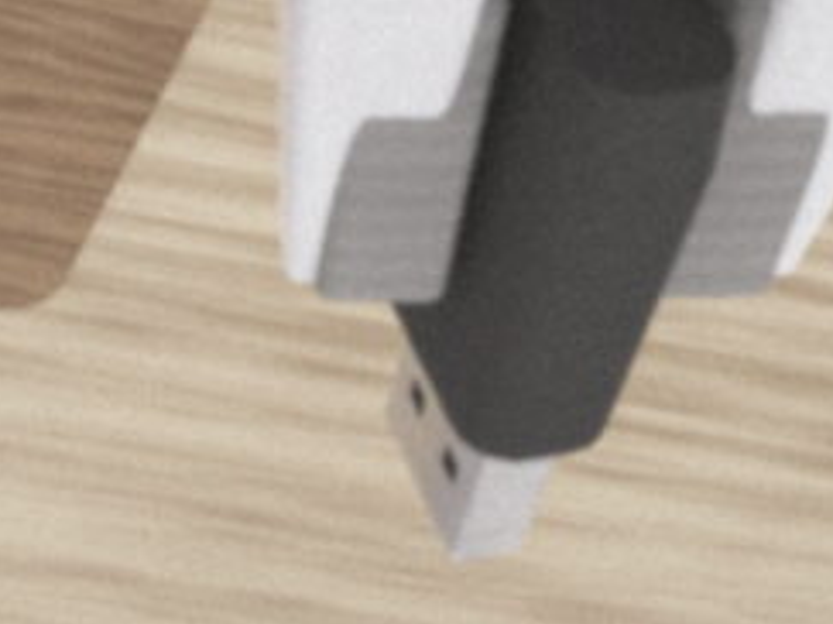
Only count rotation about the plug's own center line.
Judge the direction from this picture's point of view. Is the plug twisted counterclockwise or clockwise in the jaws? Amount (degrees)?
Counterclockwise, 13 degrees
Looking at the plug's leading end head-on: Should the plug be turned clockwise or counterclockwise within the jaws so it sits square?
Counterclockwise
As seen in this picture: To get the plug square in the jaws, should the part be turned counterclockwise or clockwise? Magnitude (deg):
Clockwise, 13 degrees
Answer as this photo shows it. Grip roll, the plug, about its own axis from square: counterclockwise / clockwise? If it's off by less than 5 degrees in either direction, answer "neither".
Counterclockwise
